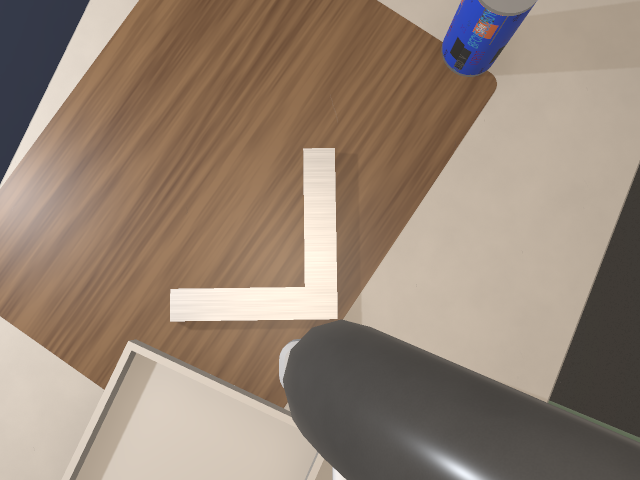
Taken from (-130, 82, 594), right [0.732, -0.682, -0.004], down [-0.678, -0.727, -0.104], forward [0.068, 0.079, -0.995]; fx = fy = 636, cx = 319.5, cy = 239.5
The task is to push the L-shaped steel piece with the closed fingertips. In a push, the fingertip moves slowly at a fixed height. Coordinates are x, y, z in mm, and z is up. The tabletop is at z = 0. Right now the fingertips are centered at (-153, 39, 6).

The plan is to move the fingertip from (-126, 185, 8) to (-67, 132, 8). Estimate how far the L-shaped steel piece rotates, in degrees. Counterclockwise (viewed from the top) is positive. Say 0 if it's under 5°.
-18
